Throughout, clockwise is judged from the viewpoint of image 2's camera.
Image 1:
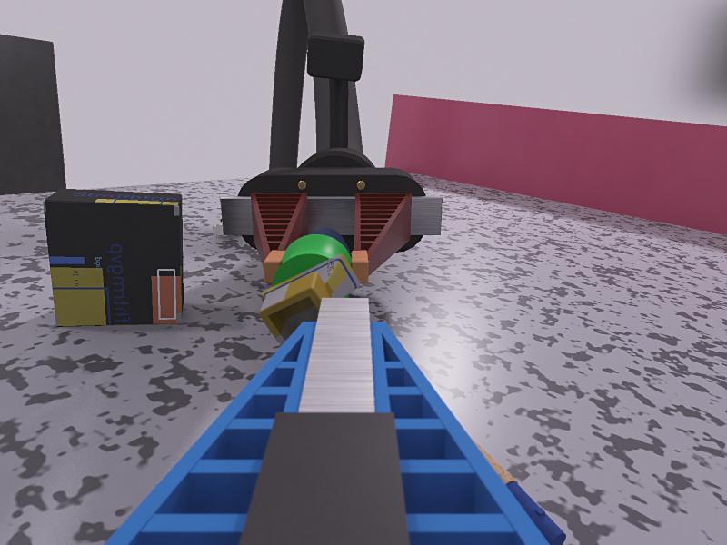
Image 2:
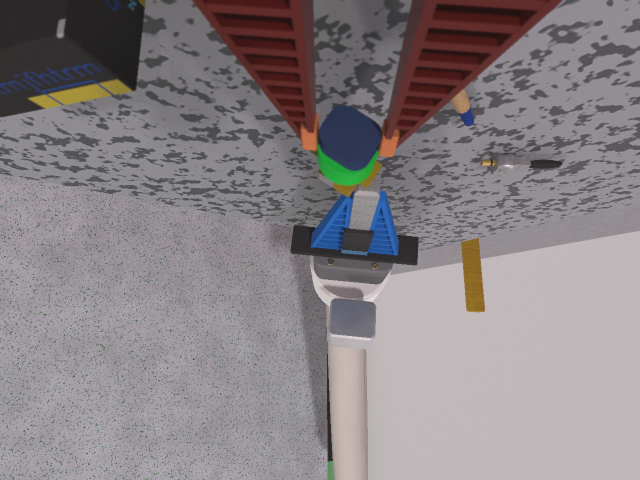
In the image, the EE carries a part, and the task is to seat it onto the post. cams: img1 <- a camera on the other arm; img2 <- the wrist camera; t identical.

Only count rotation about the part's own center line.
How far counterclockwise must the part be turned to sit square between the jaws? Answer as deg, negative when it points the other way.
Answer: 28
